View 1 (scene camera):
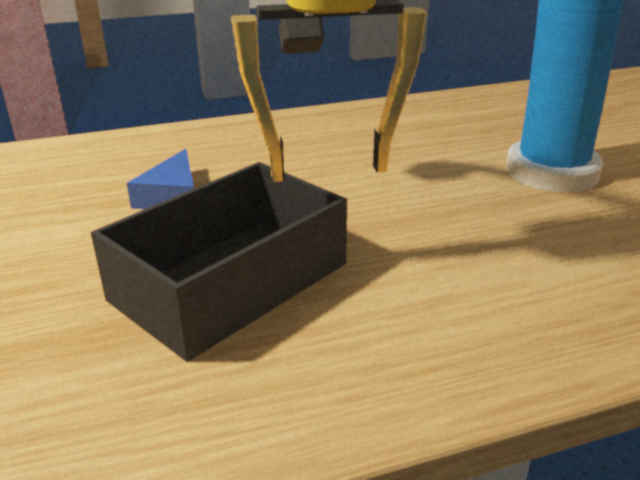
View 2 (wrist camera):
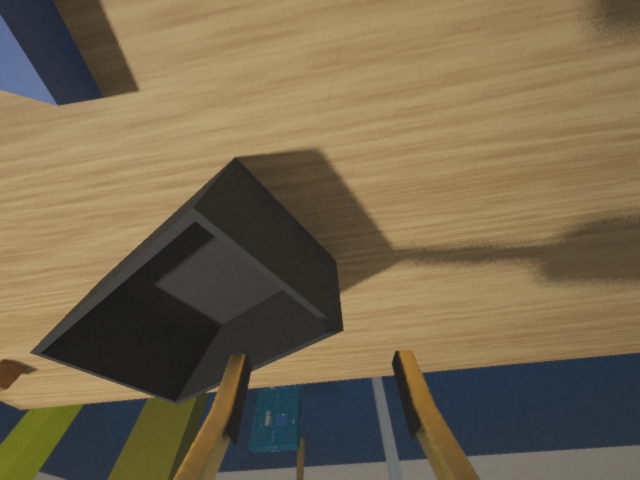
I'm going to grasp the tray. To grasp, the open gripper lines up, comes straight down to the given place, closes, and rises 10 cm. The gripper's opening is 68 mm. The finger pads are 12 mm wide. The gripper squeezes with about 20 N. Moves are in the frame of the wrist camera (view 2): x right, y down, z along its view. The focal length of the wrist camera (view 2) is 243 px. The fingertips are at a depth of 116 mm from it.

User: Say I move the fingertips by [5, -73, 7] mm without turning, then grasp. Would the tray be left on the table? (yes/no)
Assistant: yes

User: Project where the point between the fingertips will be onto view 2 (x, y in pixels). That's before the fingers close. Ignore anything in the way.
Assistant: [331, 206]

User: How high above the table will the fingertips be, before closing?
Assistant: 28 mm

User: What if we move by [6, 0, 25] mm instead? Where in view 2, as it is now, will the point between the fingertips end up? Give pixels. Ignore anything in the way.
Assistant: [331, 338]

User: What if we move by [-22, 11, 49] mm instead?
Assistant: [287, 339]

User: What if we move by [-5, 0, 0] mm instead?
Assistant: [310, 358]

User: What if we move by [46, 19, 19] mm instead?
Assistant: [404, 375]

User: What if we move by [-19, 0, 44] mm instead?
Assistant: [291, 326]

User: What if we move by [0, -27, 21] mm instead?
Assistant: [321, 291]

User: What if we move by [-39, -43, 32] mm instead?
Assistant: [256, 261]
